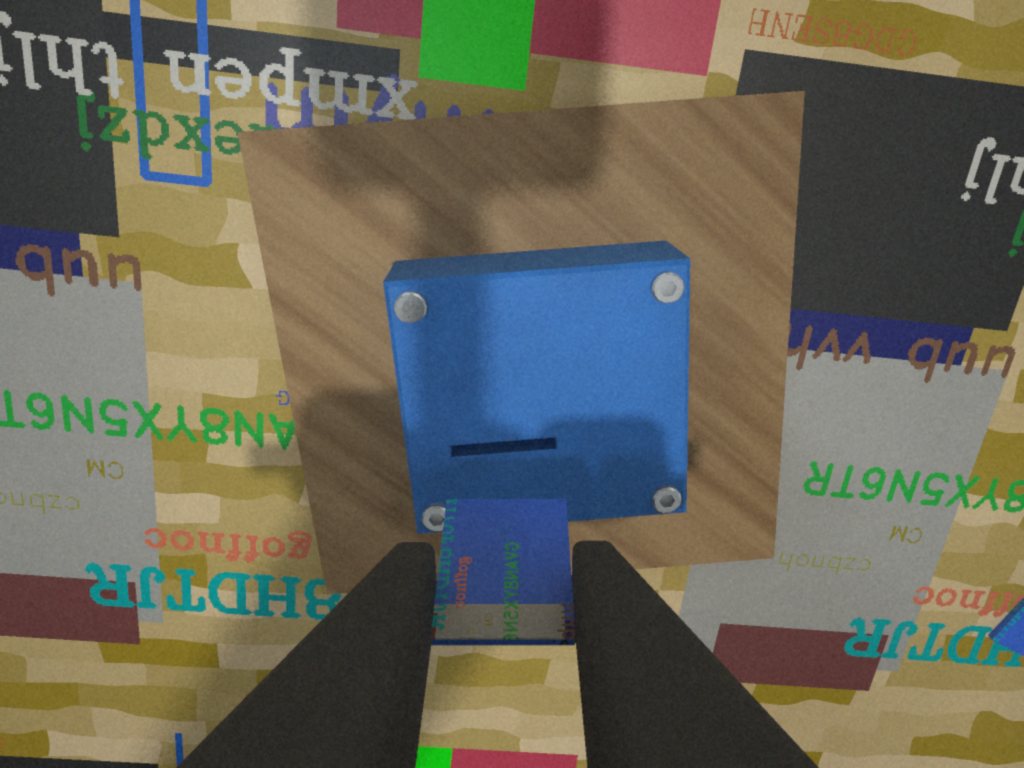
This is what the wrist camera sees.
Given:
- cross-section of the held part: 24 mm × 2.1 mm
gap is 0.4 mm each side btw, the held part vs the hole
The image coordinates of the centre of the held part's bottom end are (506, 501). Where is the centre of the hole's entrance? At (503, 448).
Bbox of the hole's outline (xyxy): [449, 438, 556, 457]
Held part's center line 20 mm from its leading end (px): (504, 583)
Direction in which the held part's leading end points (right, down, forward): [0.00, -0.60, 0.80]
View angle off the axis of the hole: 25.8°
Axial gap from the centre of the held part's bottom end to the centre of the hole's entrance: 24.8 mm
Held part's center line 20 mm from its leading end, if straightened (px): (509, 559)
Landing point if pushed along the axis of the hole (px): (503, 448)
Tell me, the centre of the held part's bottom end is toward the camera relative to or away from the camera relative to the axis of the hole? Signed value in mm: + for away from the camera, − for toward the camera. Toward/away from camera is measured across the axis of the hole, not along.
0.0
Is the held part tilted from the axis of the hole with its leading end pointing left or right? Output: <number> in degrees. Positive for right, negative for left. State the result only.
2.9
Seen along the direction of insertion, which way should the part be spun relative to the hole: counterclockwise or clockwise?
It should be spun counterclockwise.
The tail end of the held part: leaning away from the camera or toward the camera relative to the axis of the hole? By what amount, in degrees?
16.0° away
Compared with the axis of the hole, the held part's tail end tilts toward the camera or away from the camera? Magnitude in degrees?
16.0° away
